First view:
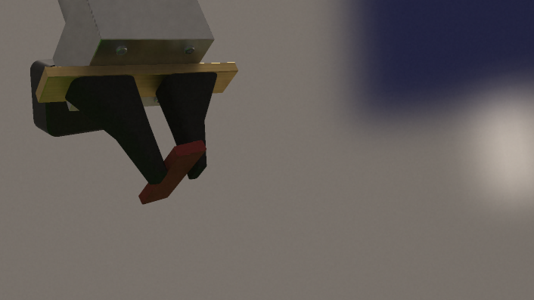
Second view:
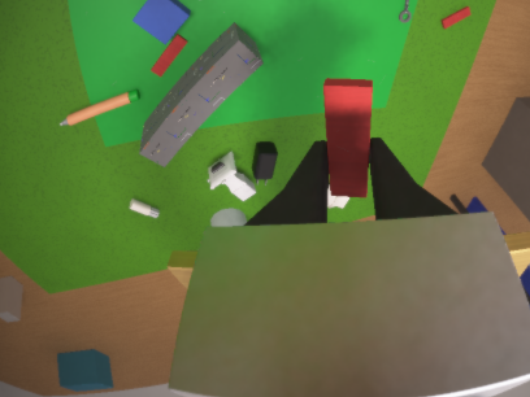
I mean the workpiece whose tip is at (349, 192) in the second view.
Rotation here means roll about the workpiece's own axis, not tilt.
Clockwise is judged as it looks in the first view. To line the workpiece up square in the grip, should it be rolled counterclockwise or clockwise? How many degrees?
Clockwise, 6.3°
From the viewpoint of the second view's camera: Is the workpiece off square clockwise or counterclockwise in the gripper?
Clockwise
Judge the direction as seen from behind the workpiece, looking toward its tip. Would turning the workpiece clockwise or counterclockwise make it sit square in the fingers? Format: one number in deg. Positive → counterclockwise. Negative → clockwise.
6.3
